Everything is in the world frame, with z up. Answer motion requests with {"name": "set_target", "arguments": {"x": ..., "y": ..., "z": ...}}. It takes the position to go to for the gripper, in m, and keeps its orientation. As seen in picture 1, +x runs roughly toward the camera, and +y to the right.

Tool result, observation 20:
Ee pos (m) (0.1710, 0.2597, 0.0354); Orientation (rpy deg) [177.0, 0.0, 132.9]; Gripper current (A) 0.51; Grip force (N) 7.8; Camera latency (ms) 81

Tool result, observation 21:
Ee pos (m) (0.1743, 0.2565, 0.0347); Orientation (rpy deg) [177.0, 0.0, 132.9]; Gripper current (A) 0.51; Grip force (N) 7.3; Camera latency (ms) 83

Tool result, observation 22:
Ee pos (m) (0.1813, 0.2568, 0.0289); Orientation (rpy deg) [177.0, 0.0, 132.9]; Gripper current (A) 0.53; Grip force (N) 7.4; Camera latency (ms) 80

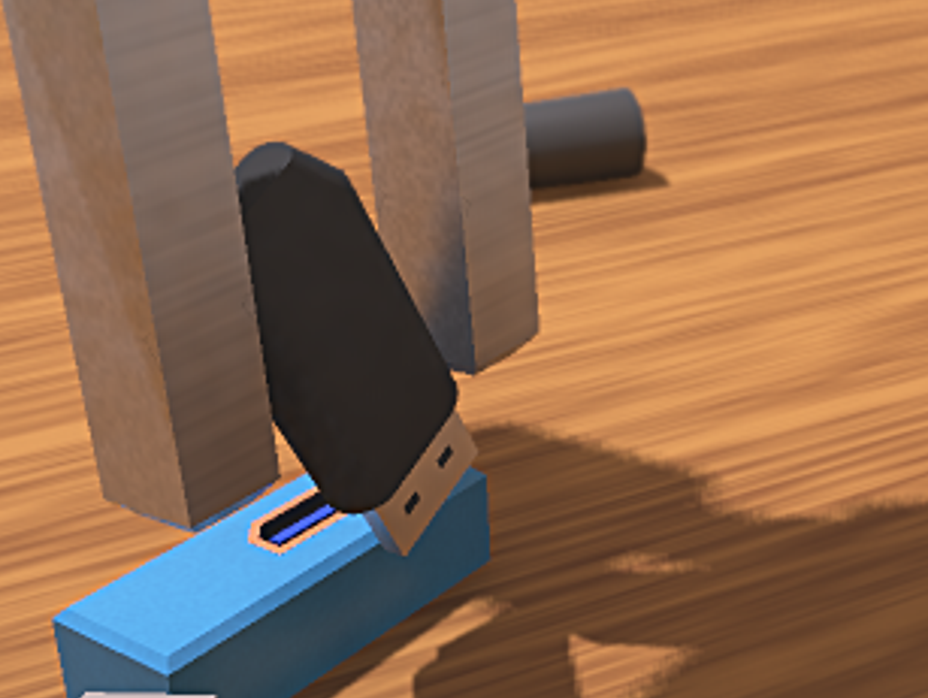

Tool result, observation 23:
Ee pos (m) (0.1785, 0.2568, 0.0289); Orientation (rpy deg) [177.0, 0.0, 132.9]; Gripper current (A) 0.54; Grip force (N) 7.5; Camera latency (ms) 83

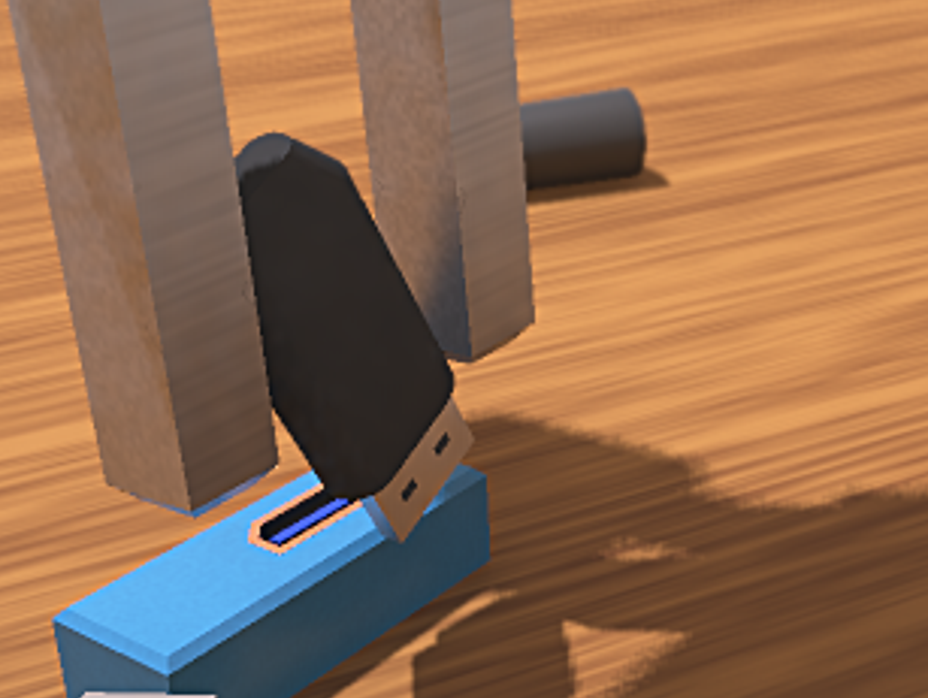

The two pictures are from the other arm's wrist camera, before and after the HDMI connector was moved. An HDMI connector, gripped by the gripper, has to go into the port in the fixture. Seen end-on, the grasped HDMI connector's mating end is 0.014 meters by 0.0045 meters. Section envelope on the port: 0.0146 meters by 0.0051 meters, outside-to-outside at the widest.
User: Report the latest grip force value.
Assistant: 7.5 N
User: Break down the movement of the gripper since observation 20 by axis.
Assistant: (0.0075, -0.0029, -0.0065)
